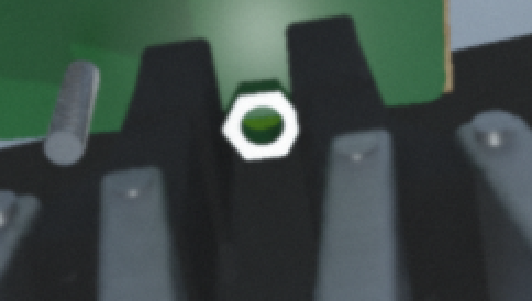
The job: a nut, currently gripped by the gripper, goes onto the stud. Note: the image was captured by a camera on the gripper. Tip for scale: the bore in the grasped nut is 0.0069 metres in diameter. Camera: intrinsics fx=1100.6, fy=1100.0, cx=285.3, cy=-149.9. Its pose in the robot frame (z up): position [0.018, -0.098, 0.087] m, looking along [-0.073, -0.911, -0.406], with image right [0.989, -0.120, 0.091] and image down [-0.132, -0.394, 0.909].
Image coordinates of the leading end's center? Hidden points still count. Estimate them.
(261, 108)
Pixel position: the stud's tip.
(64, 147)
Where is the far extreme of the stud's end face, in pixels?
(62, 165)
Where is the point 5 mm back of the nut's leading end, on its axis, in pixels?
(262, 125)
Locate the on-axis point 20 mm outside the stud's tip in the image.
(43, 227)
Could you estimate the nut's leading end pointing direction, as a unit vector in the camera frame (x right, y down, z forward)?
[-0.06, -0.26, 0.96]
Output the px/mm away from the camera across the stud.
6.0
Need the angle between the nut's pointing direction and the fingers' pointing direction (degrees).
2
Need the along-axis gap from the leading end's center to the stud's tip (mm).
2.8
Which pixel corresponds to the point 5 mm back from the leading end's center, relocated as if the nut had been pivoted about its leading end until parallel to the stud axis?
(262, 125)
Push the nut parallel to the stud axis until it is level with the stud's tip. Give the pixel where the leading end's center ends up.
(260, 99)
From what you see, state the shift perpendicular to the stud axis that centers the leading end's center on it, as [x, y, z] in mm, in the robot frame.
[-30.0, 0.5, 3.9]
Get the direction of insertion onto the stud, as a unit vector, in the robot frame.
[-0.10, -0.77, -0.64]
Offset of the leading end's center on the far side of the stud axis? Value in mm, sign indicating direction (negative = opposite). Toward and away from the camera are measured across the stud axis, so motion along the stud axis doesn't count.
-10.3
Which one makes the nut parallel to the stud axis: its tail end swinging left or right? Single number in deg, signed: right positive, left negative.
0
